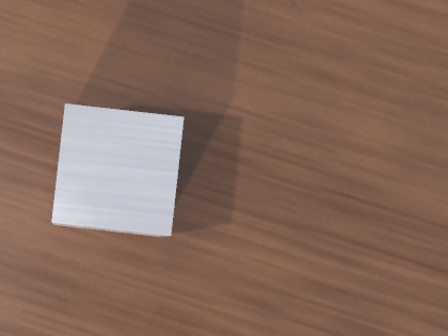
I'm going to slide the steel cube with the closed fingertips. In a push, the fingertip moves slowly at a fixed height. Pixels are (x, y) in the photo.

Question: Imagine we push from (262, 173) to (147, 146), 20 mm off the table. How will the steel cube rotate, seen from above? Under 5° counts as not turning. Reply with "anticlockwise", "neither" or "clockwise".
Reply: anticlockwise
